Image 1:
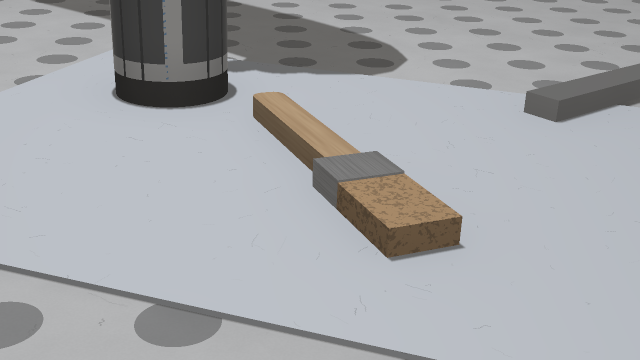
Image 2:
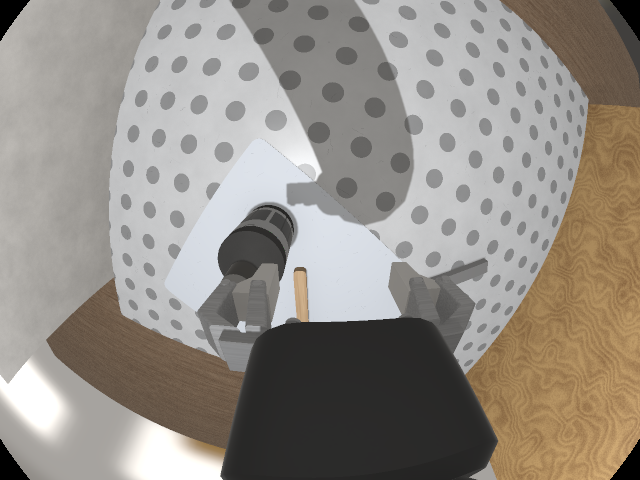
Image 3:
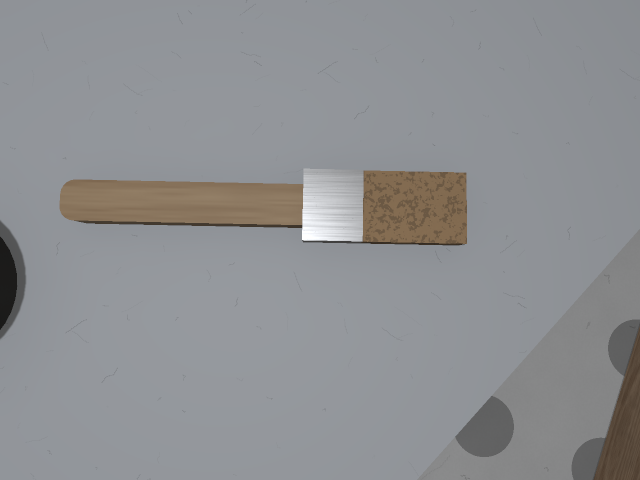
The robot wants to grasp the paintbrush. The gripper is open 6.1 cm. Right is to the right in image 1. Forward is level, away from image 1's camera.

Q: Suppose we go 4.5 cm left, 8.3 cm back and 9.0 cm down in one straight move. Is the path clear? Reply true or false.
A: false
